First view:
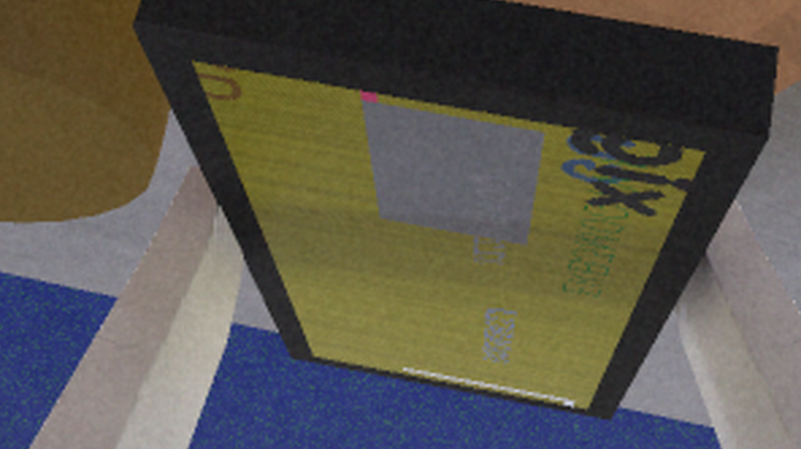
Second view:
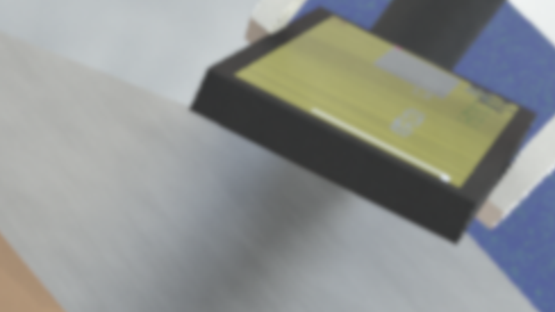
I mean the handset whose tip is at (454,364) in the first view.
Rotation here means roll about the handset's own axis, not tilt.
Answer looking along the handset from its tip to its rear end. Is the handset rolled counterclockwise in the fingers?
Yes
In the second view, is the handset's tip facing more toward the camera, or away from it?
Toward
